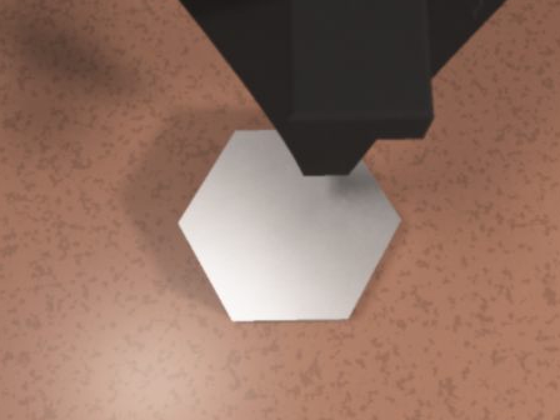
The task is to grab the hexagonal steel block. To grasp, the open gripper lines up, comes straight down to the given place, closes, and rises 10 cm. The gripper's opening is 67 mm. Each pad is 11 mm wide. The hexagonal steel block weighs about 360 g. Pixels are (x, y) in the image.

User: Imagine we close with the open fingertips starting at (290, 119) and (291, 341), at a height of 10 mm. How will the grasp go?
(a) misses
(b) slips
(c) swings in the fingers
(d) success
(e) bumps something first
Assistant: d
